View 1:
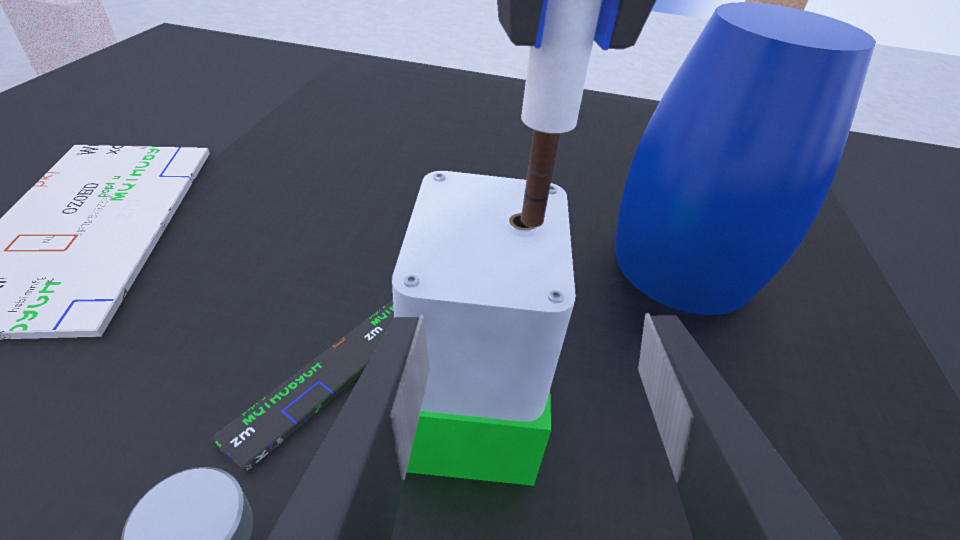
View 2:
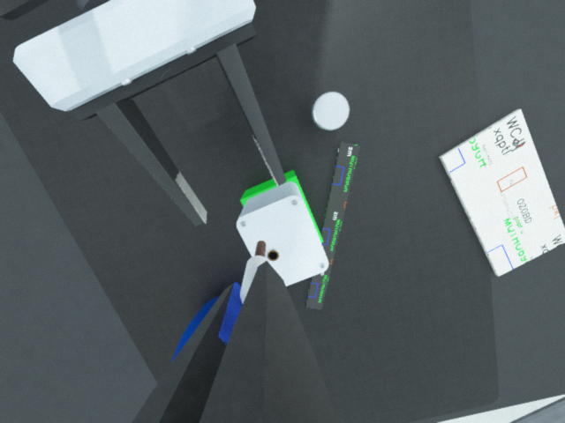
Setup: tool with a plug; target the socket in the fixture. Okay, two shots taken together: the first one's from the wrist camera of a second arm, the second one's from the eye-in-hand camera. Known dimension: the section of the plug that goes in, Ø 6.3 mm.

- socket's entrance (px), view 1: (523, 221)
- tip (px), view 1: (531, 222)
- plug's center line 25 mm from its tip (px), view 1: (545, 139)
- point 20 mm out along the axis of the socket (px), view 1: (532, 165)
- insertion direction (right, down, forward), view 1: [-0.09, 0.74, 0.66]
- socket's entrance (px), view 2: (273, 255)
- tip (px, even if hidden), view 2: (261, 244)
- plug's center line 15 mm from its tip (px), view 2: (260, 254)
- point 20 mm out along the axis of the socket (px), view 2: (272, 269)
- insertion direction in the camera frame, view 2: [-0.01, -0.29, 0.96]
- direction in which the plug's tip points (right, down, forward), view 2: [-0.02, -0.29, 0.96]
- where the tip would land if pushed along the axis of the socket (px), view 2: (262, 237)
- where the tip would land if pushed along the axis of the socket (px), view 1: (526, 254)
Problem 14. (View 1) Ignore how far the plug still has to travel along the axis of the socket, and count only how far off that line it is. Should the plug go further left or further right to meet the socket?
left
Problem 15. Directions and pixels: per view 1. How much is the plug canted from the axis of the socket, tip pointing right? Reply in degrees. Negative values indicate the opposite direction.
0
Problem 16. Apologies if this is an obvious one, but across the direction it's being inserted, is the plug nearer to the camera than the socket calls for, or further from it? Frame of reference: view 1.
nearer
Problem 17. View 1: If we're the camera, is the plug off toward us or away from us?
toward us
